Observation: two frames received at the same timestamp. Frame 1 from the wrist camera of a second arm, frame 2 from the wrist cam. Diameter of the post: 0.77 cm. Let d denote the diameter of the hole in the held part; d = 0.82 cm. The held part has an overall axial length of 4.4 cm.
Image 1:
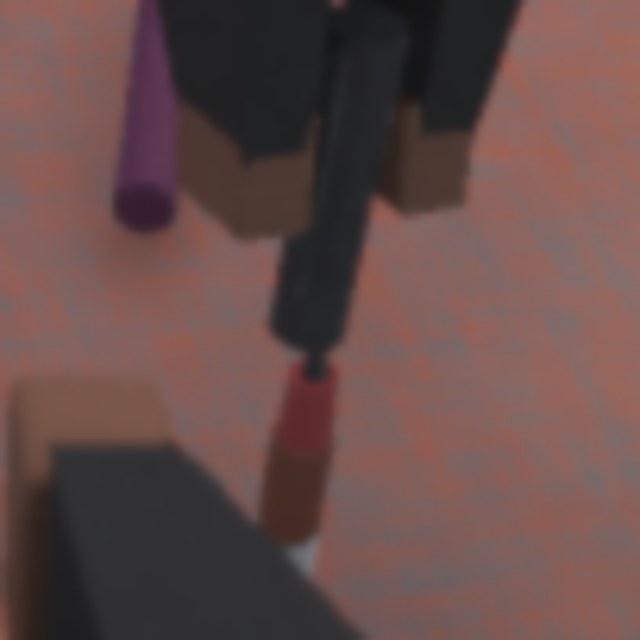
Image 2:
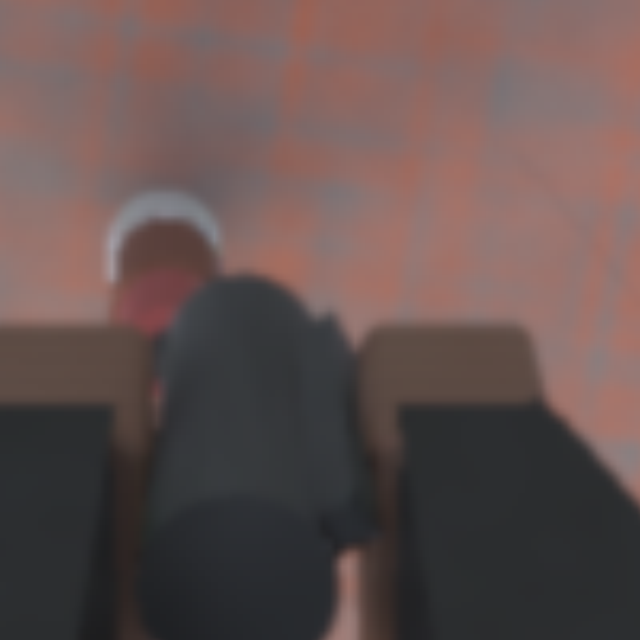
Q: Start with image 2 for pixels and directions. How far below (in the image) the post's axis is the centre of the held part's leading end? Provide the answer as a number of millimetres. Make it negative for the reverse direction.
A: -3.4
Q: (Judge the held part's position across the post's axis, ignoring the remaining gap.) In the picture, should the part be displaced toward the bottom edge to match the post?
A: Yes
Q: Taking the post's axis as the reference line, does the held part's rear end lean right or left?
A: Left
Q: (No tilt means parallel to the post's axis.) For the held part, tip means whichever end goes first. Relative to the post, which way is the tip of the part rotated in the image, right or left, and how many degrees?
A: Right, 3 degrees
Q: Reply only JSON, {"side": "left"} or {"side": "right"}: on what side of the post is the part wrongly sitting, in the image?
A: {"side": "right"}
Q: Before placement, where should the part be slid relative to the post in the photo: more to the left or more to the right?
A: It should be slid more to the left.
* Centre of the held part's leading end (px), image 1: (306, 329)
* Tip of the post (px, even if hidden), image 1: (321, 333)
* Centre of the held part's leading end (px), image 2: (243, 345)
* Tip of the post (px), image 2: (173, 378)
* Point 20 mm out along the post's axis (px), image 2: (179, 464)
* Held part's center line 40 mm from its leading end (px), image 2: (239, 561)
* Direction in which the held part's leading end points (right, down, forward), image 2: [0.00, -0.31, 0.95]
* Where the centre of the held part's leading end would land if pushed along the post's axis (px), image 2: (240, 329)
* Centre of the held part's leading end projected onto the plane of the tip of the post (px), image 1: (301, 357)
